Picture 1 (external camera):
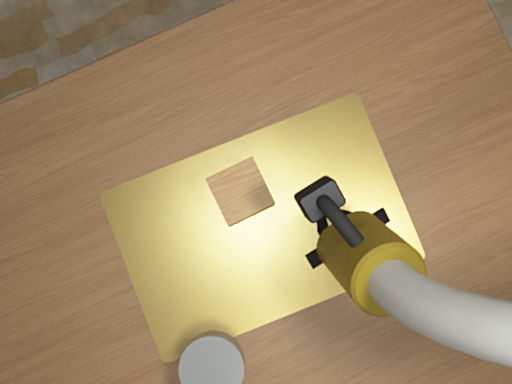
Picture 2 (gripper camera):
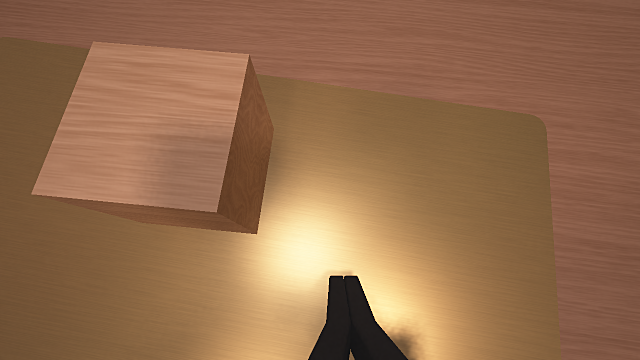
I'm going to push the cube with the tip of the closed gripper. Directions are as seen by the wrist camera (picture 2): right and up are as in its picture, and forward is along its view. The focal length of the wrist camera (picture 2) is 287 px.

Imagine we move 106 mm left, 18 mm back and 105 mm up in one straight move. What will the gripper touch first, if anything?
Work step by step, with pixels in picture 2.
Path of the gripper's tip: (343, 289) to (61, 23)
Height above the table: 6 mm to 54 mm
After 46 mm, a finger hits the cube at (228, 219).
Answer: The cube
